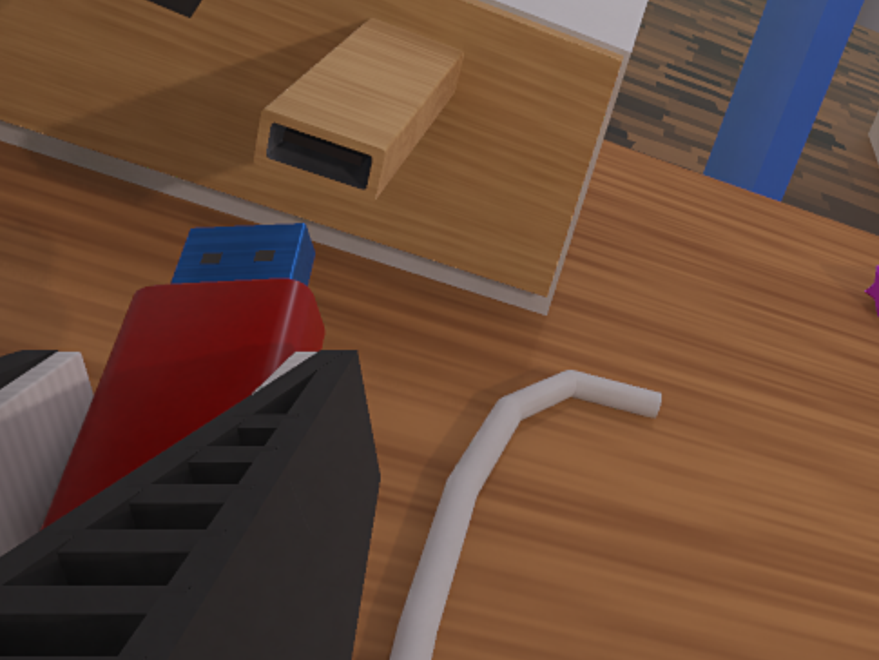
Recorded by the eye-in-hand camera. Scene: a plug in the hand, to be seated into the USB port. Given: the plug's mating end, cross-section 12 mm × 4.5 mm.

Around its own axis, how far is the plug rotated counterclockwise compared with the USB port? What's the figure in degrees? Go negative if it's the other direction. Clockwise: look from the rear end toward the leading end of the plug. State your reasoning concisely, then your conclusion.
Across its leading end, its midline runs from (196, 243) to (311, 237)
Matched to the USB port, that would run from (193, 227) to (312, 252)
So it's rolled about 20° counterclockwise
So: 20

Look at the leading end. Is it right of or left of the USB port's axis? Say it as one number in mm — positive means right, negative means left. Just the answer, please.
-0.5

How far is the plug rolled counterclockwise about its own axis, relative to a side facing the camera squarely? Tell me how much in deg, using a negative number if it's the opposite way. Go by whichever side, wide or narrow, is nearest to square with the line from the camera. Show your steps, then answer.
Across its leading end, its midline runs from (196, 243) to (311, 237)
Square to the camera, that would run from (194, 223) to (311, 257)
So it's rolled about 27° counterclockwise
So: 27

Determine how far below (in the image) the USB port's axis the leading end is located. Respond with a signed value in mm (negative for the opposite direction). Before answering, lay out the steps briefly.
Leading end at (254, 240), USB port at (319, 156)
Gap along the axis ≈ 22.2 mm
Pushed straight in, it lands at (318, 169)
Its miss has a component of 13.0 px down in the image
Scale that way ≈ 7.8 px/mm
Offset = 13.0 / 7.8 = 1.7 mm
So: 1.7

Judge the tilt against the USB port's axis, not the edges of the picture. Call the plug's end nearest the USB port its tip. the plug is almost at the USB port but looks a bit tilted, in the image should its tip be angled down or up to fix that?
its tip should be angled down.

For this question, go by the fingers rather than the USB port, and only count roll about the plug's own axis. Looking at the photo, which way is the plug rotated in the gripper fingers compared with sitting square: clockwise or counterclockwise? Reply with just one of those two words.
clockwise

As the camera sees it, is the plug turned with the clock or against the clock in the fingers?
with
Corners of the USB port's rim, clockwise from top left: (271, 121), (373, 156), (366, 191), (265, 157)
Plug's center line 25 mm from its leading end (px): (205, 403)
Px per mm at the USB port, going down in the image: 7.8
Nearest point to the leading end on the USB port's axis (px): (254, 226)
